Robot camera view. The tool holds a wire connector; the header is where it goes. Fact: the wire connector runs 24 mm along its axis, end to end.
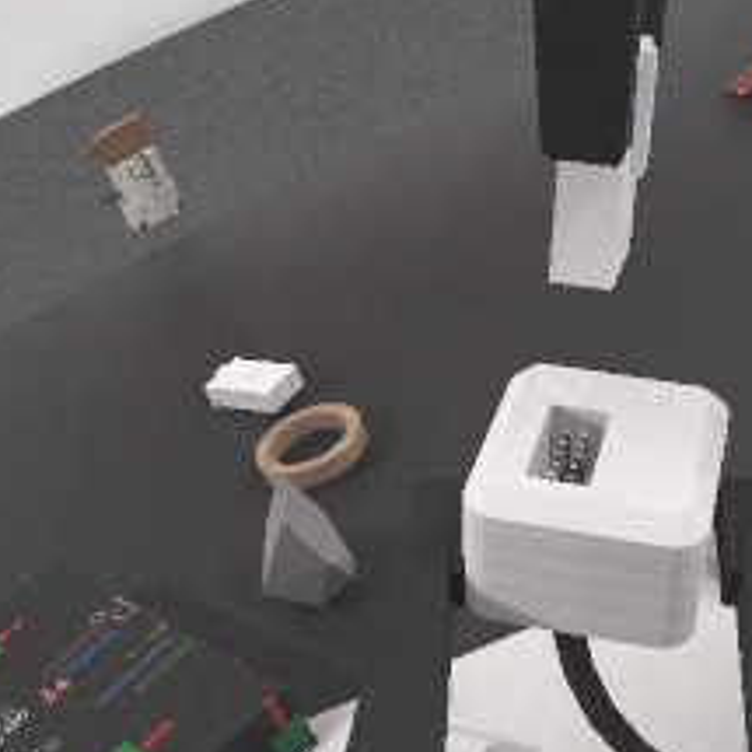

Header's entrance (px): (569, 443)
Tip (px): (590, 266)
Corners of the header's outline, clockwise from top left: (550, 403), (611, 413), (589, 486), (524, 475)
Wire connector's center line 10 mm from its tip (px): (598, 176)
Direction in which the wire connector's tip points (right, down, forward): [-0.08, 0.91, 0.40]
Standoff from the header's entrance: 20 mm
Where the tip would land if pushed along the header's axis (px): (581, 416)

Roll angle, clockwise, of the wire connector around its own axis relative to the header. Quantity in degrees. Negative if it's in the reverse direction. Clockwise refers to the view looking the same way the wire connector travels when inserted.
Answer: -1

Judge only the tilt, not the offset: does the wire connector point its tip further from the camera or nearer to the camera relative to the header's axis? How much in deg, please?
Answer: Nearer, 10 degrees

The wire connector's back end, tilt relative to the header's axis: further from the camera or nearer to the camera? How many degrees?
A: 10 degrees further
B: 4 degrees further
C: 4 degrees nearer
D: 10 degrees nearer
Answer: A

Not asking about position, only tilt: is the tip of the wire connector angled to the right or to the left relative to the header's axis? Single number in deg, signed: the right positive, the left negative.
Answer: -2

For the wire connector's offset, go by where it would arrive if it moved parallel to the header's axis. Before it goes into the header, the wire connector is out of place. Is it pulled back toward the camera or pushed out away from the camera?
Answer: Pushed out

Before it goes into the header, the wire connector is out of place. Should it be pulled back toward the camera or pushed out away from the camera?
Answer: Pulled back

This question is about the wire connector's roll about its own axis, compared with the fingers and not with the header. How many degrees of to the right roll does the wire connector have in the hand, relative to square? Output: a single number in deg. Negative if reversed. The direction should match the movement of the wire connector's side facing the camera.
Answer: 0

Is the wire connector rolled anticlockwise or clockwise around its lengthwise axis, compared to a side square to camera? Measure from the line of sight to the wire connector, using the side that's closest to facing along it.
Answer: Clockwise
